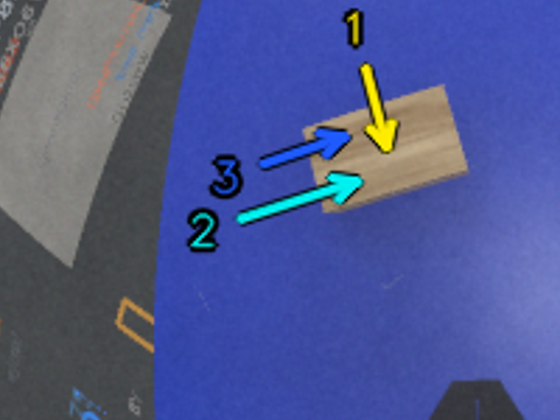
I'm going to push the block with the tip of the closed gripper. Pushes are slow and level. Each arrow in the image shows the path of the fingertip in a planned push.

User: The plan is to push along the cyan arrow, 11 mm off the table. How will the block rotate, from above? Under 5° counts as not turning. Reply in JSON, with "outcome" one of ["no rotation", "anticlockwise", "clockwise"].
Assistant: {"outcome": "anticlockwise"}
